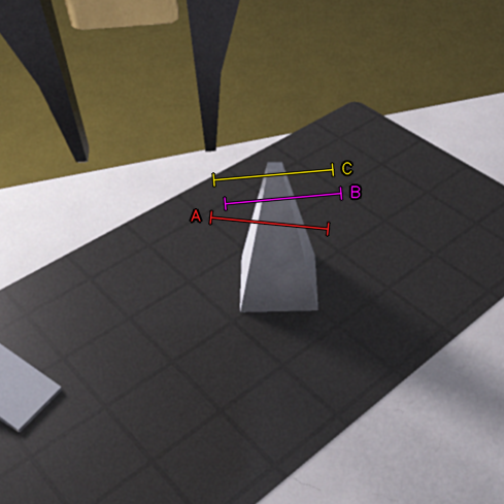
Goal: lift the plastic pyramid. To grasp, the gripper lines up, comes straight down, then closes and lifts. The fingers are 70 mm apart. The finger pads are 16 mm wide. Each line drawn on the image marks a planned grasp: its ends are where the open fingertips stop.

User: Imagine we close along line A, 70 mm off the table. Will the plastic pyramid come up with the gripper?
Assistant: No
